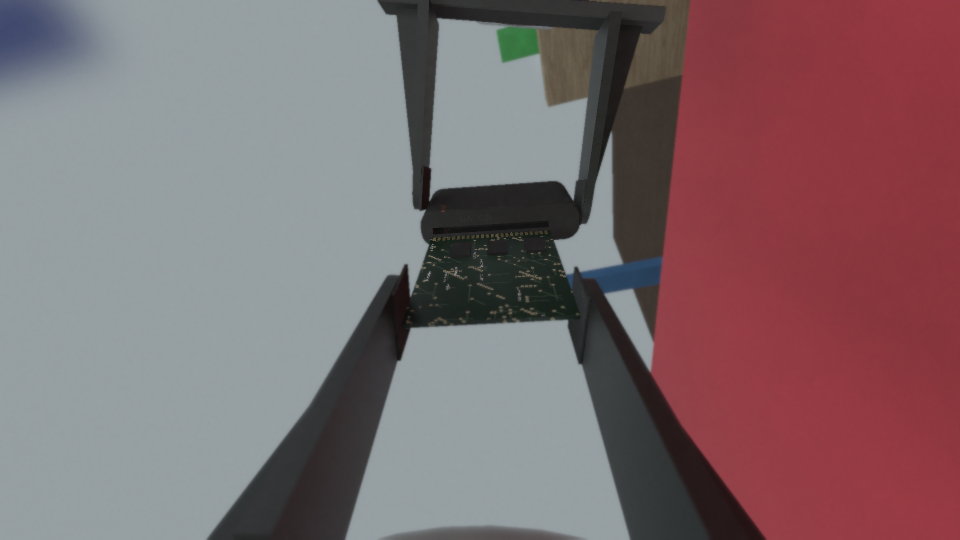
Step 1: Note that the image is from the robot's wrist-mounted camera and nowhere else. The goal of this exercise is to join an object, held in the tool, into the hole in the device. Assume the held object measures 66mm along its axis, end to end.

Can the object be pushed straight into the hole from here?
Yes. It's lined up and straight, so push it straight in.
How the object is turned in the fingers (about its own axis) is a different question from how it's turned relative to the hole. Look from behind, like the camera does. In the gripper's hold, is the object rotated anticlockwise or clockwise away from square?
It's rotated anticlockwise by 5 degrees.
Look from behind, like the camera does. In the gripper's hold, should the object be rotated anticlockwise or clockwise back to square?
It should be rotated clockwise by 5 degrees.
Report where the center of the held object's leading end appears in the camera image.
[490, 235]
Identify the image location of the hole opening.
[490, 227]
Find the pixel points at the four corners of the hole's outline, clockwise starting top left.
[432, 228], [548, 220], [548, 227], [433, 234]
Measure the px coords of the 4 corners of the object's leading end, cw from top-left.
[432, 237], [548, 230], [548, 233], [433, 241]
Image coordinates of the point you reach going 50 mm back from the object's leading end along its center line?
[490, 293]
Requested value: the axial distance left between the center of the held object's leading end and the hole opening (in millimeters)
10 mm
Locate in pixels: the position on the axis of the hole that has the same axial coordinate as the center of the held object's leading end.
[490, 235]
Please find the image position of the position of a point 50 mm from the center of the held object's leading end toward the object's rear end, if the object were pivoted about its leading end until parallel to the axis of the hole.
[490, 293]
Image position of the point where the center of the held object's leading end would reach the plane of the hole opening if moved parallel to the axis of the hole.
[490, 227]
